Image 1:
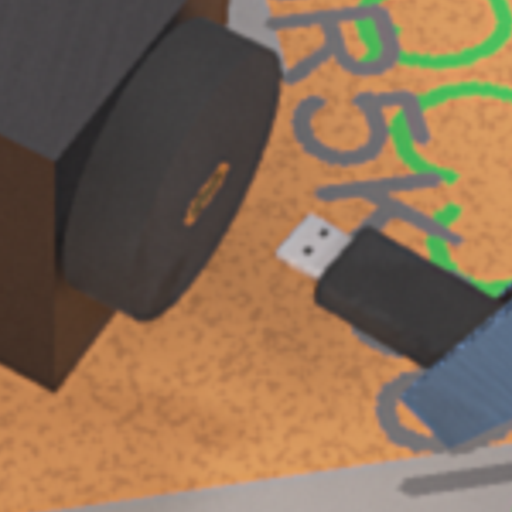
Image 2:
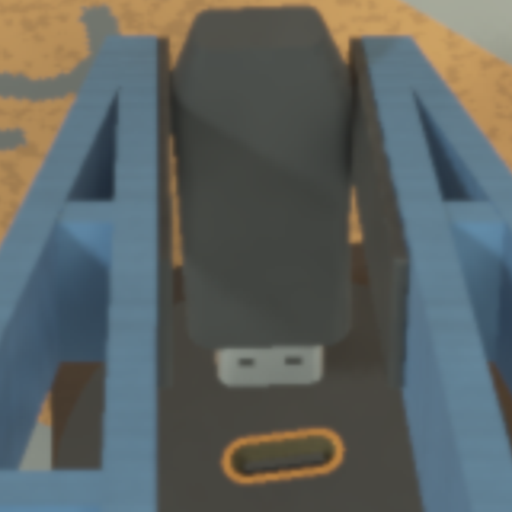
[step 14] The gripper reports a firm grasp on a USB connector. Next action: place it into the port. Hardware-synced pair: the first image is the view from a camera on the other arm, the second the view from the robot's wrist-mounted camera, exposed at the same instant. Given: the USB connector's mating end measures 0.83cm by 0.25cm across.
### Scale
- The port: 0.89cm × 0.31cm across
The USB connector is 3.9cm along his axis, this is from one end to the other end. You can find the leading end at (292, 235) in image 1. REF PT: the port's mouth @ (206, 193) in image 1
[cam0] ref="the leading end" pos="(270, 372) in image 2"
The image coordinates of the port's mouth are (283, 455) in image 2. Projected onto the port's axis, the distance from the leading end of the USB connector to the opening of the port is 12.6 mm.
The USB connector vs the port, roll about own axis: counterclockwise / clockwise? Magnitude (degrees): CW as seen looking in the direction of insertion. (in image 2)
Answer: clockwise, 3.1°

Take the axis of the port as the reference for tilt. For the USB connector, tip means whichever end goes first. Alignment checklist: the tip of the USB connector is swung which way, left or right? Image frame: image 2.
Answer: left

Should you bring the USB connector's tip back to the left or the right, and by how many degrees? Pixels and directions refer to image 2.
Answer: The right, 5.1°

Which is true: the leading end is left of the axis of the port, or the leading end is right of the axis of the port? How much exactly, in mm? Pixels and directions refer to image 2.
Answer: 0 mm
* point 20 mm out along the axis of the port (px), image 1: (345, 262)
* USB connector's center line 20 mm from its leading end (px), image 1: (428, 315)
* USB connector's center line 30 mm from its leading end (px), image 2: (261, 121)
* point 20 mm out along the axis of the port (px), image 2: (255, 311)
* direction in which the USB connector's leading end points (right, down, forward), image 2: [0.06, 0.75, 0.66]
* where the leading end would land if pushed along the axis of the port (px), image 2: (287, 461)
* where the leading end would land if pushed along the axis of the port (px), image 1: (205, 192)
